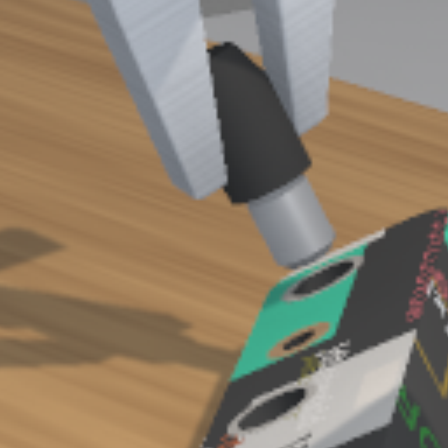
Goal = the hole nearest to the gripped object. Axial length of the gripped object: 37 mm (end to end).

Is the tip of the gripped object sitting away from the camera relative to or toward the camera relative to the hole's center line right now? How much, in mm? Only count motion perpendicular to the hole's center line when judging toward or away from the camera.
Can't tell exactly from this view: probably between 4 mm toward and 7 mm away. I'd look again from closer, or from another side.
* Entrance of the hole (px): (322, 278)
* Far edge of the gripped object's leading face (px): (308, 253)
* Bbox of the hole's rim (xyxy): [291, 261, 354, 296]
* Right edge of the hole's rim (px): (353, 262)
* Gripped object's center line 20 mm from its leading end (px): (254, 149)
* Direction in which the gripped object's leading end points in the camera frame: [0.44, 0.87, 0.23]
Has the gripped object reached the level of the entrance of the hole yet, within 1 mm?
No
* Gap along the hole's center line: 4 mm
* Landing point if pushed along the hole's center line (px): (321, 279)
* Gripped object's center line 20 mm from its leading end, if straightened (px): (254, 149)
